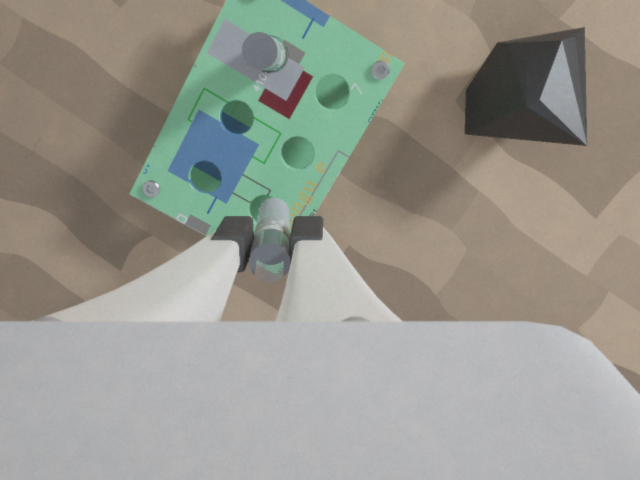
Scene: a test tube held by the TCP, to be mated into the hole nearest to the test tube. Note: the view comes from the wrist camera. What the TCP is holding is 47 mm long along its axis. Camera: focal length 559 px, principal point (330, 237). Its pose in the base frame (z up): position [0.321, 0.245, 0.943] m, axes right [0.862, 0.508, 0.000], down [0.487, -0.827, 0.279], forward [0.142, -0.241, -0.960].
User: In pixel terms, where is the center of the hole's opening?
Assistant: (264, 211)

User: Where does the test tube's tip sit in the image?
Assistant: (274, 211)

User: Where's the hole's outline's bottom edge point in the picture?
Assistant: (264, 226)

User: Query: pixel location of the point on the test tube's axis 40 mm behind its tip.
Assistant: (270, 252)

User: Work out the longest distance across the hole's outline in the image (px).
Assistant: 32 px

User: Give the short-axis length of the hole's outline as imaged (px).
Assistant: 31 px

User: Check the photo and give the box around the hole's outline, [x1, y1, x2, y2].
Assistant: [248, 195, 280, 226]

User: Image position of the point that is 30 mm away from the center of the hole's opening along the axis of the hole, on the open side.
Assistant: (252, 236)

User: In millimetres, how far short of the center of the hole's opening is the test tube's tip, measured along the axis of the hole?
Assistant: 11.6 mm

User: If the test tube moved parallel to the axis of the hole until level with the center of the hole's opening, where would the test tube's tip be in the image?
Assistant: (277, 203)

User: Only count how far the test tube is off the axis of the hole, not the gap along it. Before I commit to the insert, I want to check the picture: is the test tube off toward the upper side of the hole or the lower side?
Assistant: It's off toward the upper side in the picture.

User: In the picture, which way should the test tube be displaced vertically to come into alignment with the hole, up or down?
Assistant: Down

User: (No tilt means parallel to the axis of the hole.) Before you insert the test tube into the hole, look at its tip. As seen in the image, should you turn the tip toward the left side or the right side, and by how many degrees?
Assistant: The right side, 4 degrees

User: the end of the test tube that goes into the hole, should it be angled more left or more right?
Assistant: right

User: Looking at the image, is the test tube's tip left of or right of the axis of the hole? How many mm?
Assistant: right, 4.3 mm

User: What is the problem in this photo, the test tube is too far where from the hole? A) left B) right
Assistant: B

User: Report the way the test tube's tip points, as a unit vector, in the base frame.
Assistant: [-0.07, -0.03, -1.00]

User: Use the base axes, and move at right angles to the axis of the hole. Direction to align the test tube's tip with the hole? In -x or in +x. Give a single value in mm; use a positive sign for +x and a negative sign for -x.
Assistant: -2.4

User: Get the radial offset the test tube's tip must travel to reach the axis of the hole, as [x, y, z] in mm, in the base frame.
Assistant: [-2.4, -4.4, 0.0]
